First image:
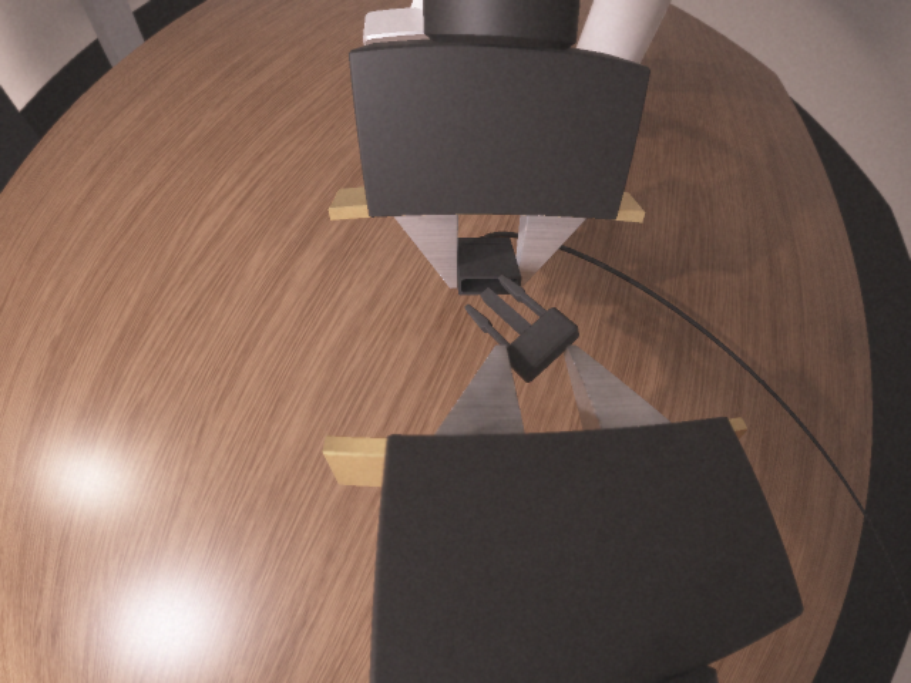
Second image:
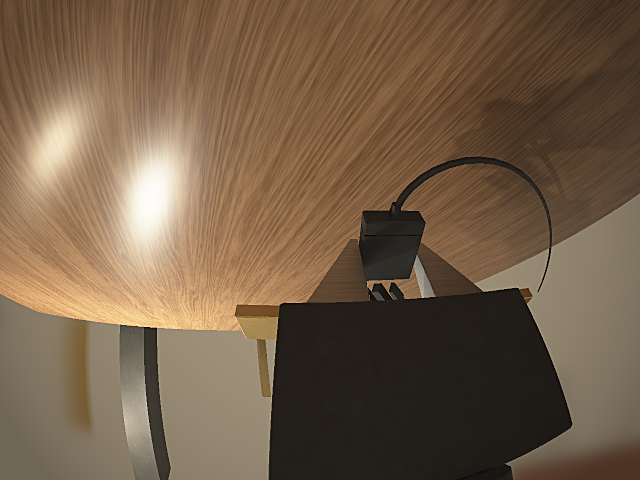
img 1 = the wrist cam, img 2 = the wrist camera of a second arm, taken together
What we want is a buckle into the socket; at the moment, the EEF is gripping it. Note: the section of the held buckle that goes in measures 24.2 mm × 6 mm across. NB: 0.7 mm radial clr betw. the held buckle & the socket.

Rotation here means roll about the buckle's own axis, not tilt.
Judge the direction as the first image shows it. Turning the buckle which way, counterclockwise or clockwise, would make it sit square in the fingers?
Clockwise
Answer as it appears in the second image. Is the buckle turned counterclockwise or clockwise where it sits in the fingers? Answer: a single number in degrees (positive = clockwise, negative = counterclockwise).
27
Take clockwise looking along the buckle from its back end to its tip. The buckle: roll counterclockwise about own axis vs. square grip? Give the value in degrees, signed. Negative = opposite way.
27
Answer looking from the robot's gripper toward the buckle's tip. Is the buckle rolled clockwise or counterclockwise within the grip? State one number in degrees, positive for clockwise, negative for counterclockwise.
-27
